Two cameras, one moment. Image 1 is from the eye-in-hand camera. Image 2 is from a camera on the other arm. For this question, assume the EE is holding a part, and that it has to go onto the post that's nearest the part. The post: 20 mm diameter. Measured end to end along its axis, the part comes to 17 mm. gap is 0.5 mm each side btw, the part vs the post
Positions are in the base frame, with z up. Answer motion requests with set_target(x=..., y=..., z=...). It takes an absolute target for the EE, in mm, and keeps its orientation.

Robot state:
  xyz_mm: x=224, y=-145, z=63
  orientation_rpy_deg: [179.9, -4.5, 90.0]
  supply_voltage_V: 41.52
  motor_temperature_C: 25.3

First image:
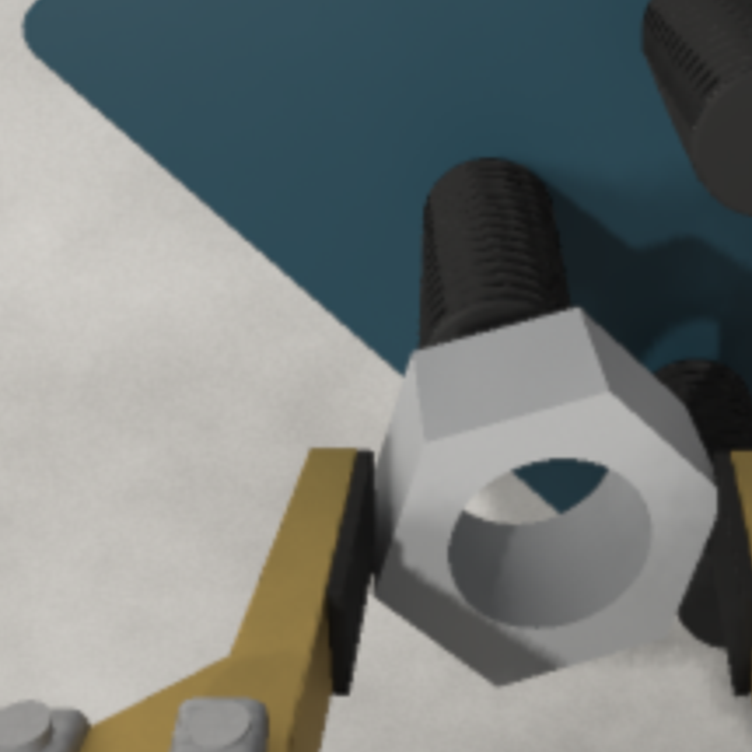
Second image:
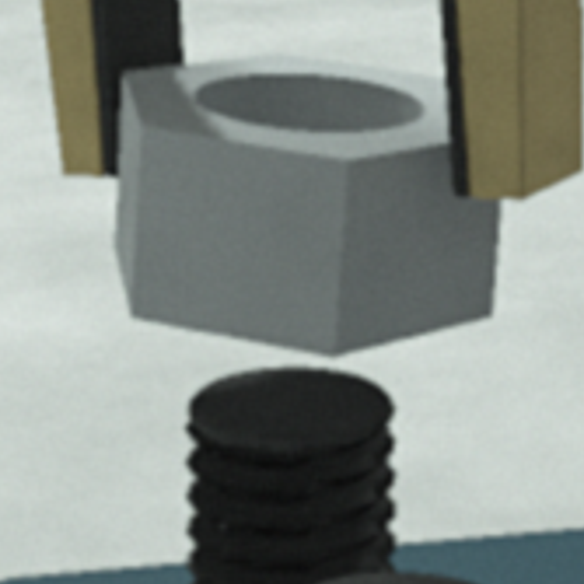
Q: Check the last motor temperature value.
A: 25.3 C
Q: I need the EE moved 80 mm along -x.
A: set_target(x=144, y=-145, z=63)
